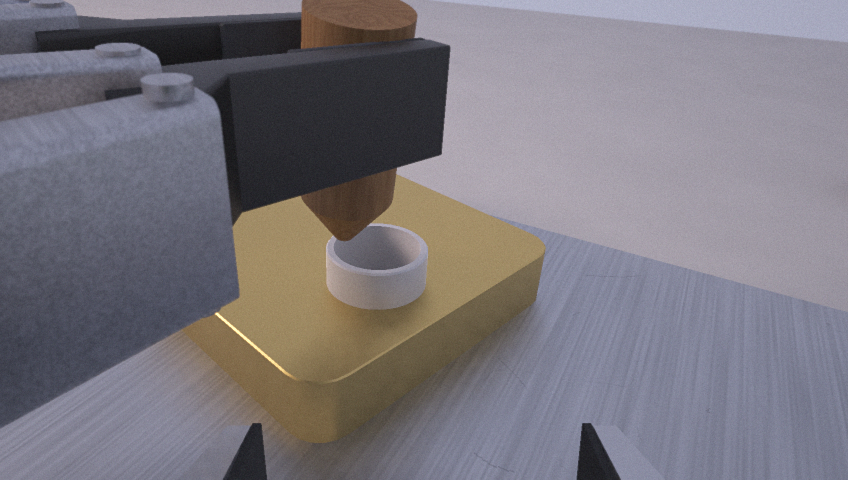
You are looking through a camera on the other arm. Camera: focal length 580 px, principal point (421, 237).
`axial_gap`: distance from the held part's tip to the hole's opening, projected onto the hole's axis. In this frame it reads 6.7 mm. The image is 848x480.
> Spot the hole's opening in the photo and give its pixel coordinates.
(377, 246)

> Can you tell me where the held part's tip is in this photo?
(343, 235)

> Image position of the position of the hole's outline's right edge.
(420, 247)

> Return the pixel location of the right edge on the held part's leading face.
(353, 235)

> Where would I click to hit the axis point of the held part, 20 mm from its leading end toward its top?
(349, 158)

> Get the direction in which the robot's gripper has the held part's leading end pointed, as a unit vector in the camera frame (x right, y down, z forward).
[-0.14, 0.77, 0.63]

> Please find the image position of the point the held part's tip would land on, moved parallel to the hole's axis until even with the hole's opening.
(344, 260)

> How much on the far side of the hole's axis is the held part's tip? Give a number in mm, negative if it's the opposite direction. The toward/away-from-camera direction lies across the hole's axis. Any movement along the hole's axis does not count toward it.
-6.5

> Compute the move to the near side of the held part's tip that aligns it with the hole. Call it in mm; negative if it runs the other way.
-6.5

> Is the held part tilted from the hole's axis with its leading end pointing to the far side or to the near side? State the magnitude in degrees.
10 degrees to the far side

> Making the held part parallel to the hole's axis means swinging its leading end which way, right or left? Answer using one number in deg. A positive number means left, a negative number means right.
-4

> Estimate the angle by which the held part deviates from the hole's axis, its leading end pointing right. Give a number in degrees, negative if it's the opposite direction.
-4

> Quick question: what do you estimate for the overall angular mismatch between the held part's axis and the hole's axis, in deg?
11
